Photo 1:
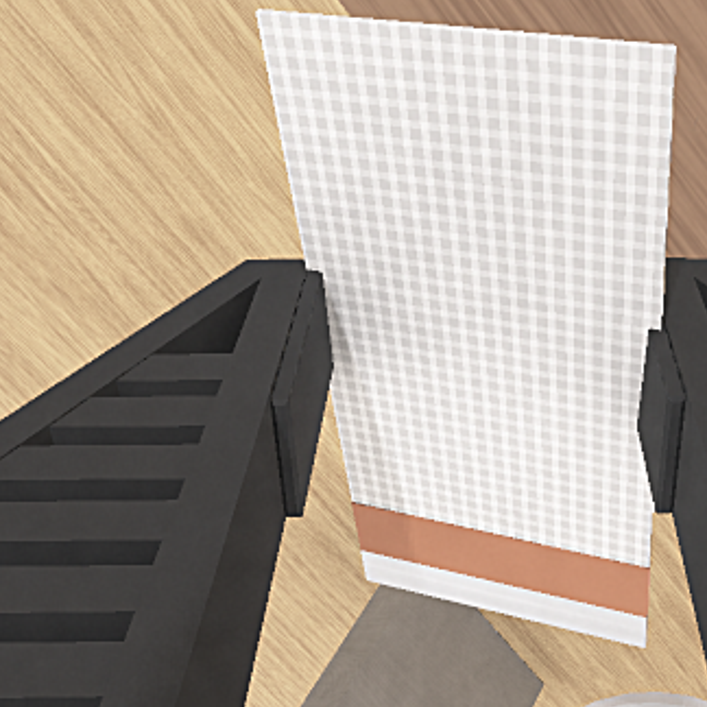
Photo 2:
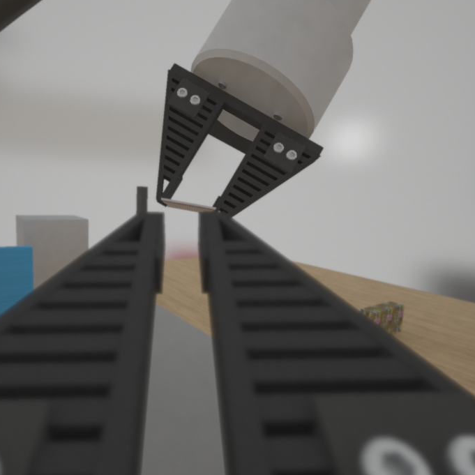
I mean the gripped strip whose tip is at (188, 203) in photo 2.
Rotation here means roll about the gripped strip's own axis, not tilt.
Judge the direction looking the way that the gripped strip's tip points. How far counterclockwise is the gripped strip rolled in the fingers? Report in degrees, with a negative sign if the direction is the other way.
-20
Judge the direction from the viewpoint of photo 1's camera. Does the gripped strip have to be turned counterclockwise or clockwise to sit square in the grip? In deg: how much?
20 degrees counterclockwise
